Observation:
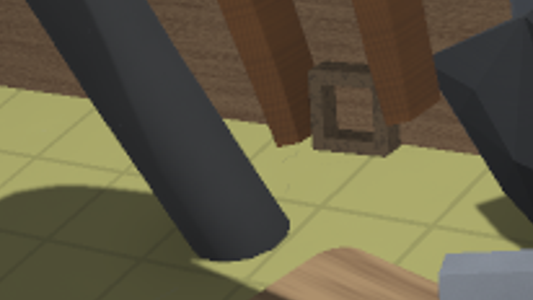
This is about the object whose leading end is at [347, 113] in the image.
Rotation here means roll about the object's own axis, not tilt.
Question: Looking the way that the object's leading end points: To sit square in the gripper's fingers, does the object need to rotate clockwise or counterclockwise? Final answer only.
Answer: clockwise
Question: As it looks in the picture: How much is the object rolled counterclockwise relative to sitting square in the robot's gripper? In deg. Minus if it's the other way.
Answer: -16
